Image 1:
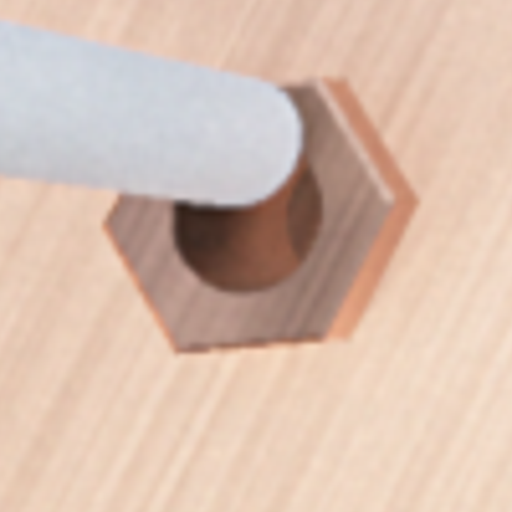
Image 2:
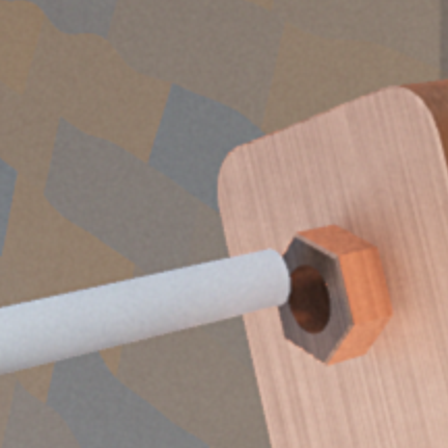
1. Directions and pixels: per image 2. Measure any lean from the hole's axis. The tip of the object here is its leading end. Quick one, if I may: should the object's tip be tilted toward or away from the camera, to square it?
Away
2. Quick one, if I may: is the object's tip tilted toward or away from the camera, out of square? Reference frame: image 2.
Toward
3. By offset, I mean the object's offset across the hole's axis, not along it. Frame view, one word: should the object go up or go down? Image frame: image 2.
down
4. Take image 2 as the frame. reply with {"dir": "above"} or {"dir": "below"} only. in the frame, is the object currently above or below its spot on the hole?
{"dir": "above"}
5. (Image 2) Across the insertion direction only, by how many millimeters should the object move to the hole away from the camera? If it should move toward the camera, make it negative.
-2 mm
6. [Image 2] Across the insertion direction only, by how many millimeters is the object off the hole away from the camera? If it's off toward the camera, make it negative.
+2 mm
